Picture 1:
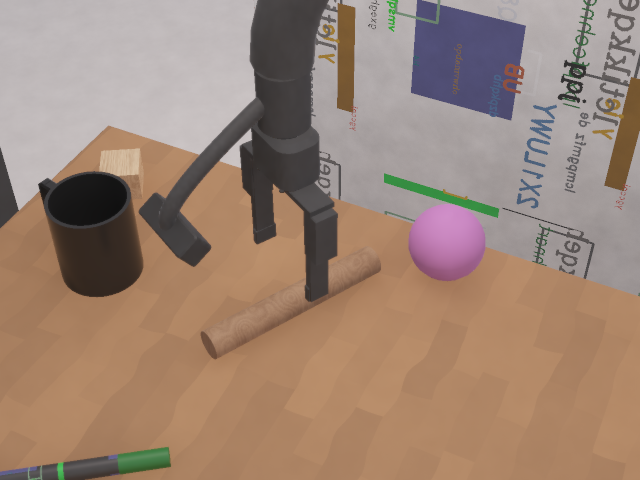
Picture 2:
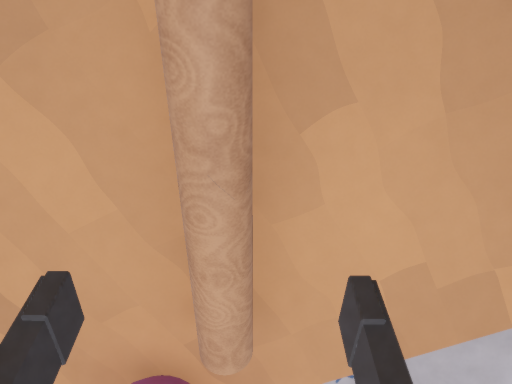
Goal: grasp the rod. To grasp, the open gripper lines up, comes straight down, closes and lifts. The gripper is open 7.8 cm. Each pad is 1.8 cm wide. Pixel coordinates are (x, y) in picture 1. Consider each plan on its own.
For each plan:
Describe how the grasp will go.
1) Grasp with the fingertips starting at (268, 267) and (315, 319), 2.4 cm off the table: It slips out of the fingers as they lift.
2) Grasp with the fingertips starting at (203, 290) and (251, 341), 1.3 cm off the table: It's held firmly, and lifts cleanly.
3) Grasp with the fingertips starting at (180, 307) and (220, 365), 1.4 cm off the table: It's held firmly, and lifts cleanly.
